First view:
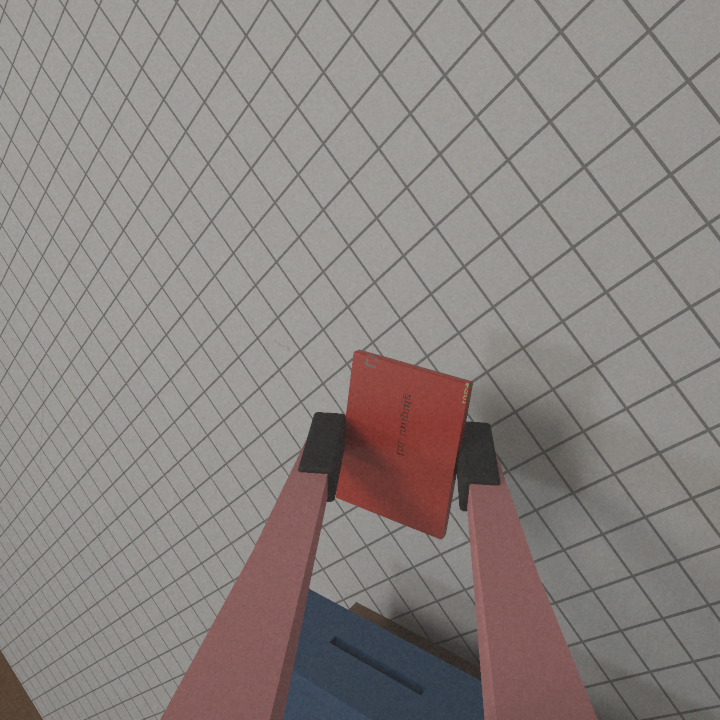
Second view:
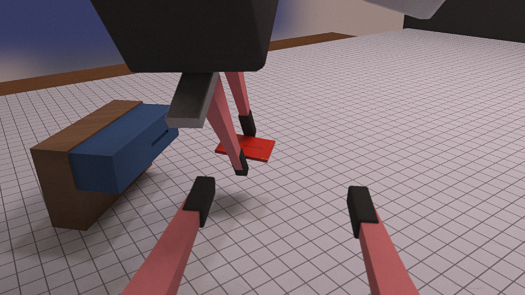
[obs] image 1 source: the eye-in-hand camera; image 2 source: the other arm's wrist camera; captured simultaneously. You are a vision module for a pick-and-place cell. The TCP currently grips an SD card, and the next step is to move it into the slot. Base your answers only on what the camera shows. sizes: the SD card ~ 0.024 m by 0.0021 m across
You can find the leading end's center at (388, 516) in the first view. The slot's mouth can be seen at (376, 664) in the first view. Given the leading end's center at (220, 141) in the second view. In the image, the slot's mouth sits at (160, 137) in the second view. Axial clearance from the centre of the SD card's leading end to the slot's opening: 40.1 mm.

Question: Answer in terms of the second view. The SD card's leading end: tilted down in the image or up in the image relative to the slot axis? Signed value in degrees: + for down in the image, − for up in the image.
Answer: -7
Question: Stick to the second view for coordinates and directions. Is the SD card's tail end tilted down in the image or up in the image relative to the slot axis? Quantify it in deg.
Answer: Down, 7°
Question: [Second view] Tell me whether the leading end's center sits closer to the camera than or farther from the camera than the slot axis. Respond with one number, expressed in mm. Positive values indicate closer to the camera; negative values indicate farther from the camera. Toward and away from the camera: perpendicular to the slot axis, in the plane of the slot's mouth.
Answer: 0.3
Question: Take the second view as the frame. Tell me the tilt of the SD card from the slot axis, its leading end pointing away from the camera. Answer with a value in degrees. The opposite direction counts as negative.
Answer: -3
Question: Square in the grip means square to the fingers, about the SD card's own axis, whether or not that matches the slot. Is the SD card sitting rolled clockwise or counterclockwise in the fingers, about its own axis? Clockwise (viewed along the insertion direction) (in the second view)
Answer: Clockwise
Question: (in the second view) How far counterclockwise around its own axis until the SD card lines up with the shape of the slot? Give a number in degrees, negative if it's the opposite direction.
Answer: -4
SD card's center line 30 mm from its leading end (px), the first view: (410, 375)
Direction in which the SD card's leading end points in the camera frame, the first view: [-0.12, 0.95, 0.30]
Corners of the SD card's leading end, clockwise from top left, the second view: (226, 131), (226, 134), (214, 152), (214, 149)
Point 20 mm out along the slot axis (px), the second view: (190, 139)
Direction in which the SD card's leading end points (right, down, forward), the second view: [-0.97, -0.18, 0.15]
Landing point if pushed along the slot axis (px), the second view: (160, 137)
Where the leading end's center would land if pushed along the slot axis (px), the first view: (377, 664)
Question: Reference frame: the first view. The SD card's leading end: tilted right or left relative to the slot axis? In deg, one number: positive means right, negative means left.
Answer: -4
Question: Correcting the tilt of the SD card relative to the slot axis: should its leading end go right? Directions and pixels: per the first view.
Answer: Yes
